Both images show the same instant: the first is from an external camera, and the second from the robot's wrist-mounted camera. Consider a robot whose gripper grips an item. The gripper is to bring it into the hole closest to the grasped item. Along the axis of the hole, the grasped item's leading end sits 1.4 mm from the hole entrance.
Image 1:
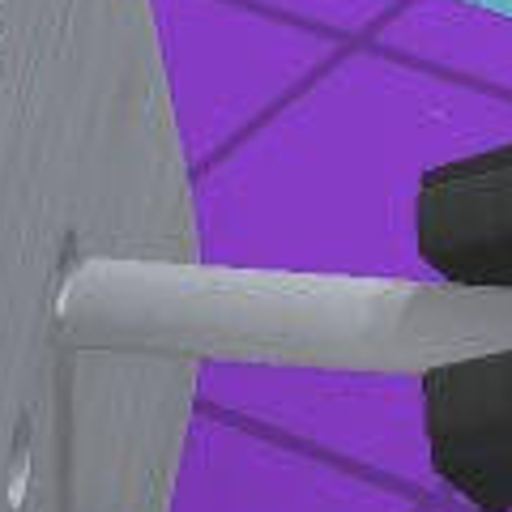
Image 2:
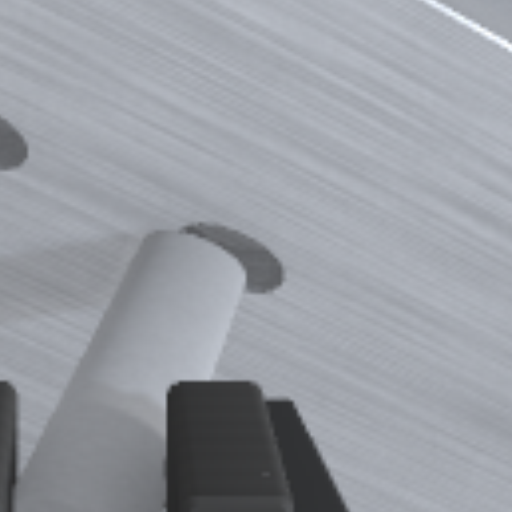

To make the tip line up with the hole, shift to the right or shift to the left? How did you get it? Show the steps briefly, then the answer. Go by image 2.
Tip at (194, 261), hole at (230, 258)
Gap along the axis ≈ 1.4 mm
Pushed straight in, it lands at (194, 253)
Its miss has a component of 35.6 px to the left
Scale that way ≈ 10.92 px/mm
Offset = 35.6 / 10.92 = 3.3 mm
Answer: right

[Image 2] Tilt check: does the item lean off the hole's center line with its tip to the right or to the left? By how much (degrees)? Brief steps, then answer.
Tip at (194, 261)
30 mm back along its center line: (120, 428)
If it were straight, that would be at (189, 467)
The difference has a component of 68.7 px to the left
At about 13.31 px/mm, that's 68.7 / 13.31 = 5.2 mm
Its rear end leans asin(5.2 / 30) = 10° that way, so its tip points to the right
Answer: right, 10 degrees

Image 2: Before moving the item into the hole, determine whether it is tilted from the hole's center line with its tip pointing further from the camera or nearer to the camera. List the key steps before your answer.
Tip at (194, 261)
30 mm back along its center line: (120, 428)
If it were straight, that would be at (189, 467)
The difference has a component of 33.5 px nearer to the camera
At about 10.52 px/mm, that's 33.5 / 10.52 = 3.2 mm
Its rear end leans asin(3.2 / 30) = 6° that way, so its tip points further from the camera
Answer: further

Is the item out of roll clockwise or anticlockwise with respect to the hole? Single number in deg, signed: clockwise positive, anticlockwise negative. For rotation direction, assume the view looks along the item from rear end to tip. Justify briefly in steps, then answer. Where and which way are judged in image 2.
Across its tip, its midline runs from (144, 239) to (244, 282)
Matched to the hole, that would run from (147, 232) to (240, 289)
So it's rolled about 9° anticlockwise
Answer: -9

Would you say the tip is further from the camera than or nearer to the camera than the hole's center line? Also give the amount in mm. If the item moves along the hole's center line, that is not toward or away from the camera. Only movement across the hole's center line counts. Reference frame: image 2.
nearer, 0.6 mm

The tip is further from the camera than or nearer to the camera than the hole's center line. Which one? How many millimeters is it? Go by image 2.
nearer, 0.6 mm
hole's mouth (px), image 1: (66, 272)
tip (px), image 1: (79, 302)
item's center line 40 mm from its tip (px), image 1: (500, 334)
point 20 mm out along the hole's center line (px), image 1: (284, 261)
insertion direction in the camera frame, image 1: [-0.99, 0.05, 0.12]
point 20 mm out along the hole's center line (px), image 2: (232, 385)
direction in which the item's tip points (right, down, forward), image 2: [0.24, -0.48, 0.85]
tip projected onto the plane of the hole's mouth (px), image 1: (63, 303)
